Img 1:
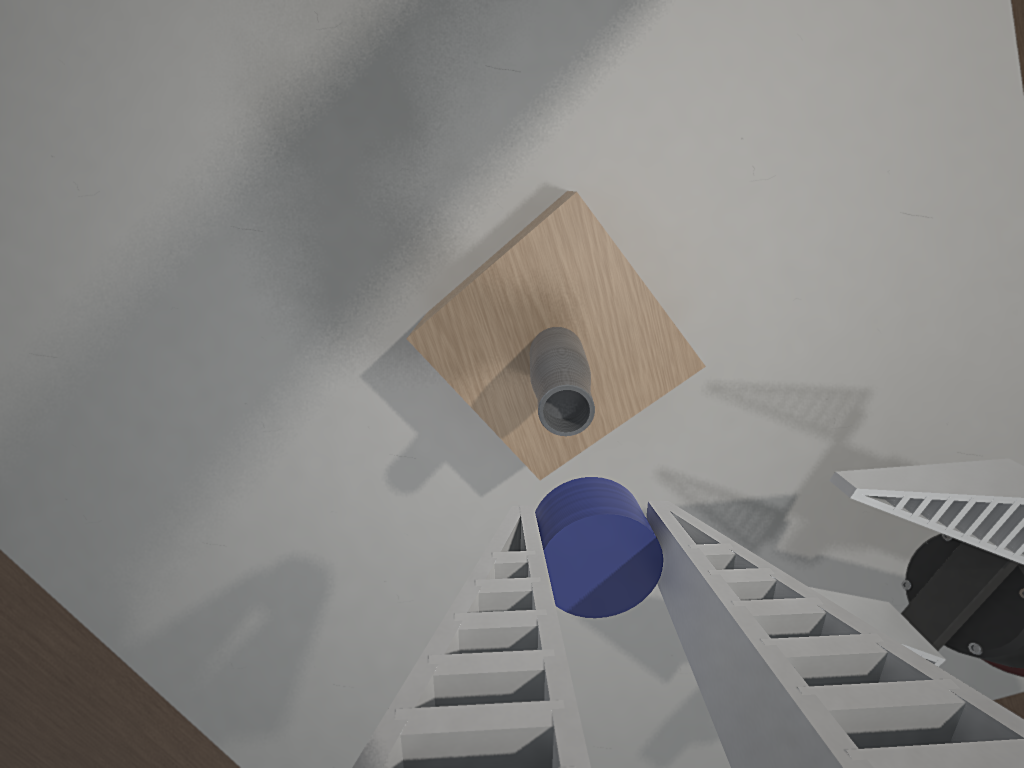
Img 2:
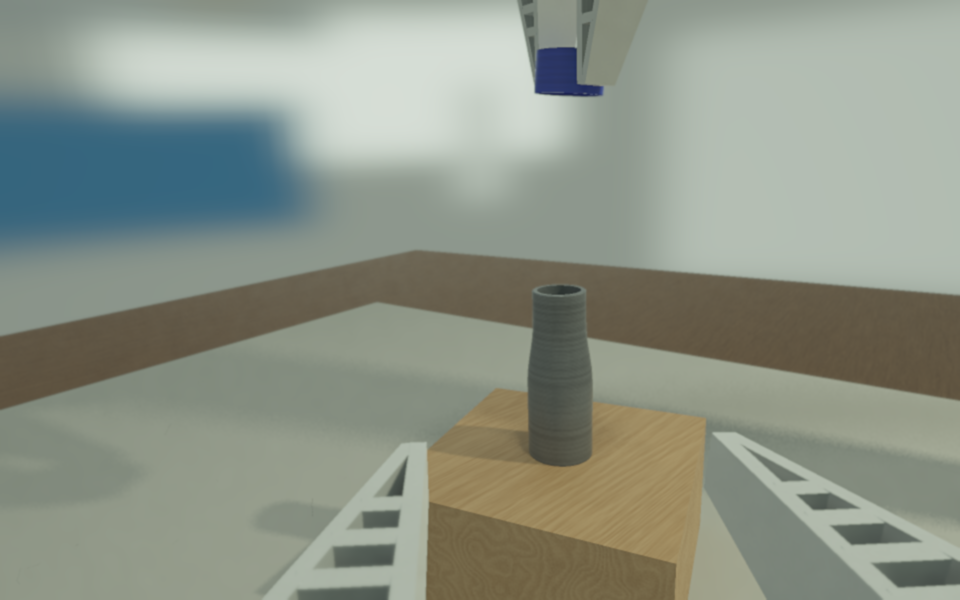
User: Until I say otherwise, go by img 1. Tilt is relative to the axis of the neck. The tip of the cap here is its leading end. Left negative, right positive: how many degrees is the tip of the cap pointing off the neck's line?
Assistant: -5°
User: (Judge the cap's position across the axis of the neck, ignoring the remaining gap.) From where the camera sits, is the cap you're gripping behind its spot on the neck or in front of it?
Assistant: In front
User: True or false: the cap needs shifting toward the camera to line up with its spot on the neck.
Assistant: False
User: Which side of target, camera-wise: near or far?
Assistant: Near.
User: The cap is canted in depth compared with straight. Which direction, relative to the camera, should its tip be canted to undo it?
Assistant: Toward the camera
